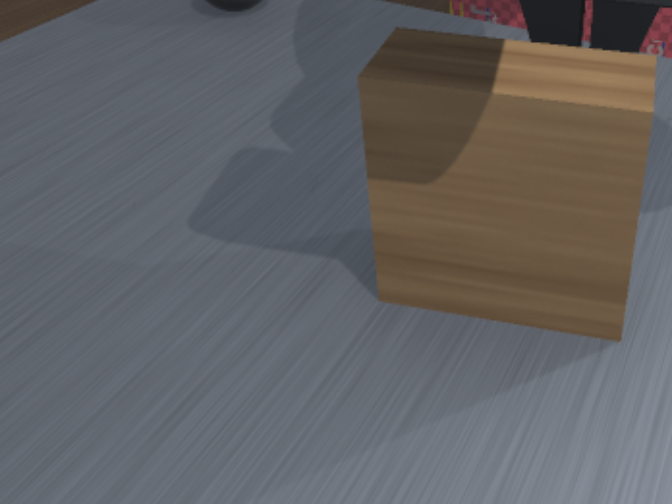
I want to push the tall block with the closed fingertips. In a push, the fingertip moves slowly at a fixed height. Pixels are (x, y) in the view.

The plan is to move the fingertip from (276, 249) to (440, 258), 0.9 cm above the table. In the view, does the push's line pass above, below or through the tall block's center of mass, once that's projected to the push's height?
Through it

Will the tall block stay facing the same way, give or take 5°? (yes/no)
yes
